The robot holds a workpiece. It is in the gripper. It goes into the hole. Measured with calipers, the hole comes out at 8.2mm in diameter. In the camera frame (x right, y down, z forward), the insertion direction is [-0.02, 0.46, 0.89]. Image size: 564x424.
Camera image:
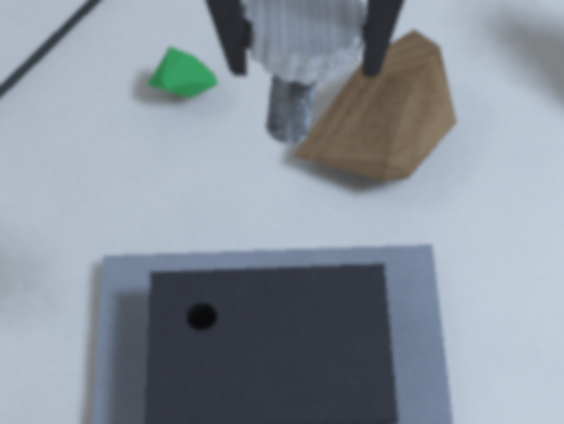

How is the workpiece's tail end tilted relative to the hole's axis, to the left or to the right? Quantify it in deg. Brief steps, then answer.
Bottom at (286, 127)
20 mm back along its center line: (299, 52)
If it were straight, that would be at (284, 52)
The difference has a component of 14.2 px to the right
At about 6.11 px/mm, that's 14.2 / 6.11 = 2.3 mm
Its tail end leans asin(2.3 / 20) = 7° that way, so its bottom points to the left
So: 7° right
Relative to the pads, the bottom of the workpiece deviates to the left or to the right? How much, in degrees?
7° left
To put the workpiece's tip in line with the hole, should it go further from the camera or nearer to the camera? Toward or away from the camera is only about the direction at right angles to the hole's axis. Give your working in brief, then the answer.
Bottom at (286, 127), hole at (201, 316)
Gap along the axis ≈ 86.2 mm
Pushed straight in, it lands at (292, 331)
Its miss has a component of 26.3 px nearer to the camera
Scale that way ≈ 3.45 px/mm
Offset = 26.3 / 3.45 = 7.6 mm
So: Further
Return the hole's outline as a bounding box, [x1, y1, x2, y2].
[186, 302, 217, 330]
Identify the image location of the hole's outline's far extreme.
(200, 302)
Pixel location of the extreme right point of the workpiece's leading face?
(307, 126)
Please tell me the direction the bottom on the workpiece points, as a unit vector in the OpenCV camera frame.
[-0.14, 0.46, 0.88]
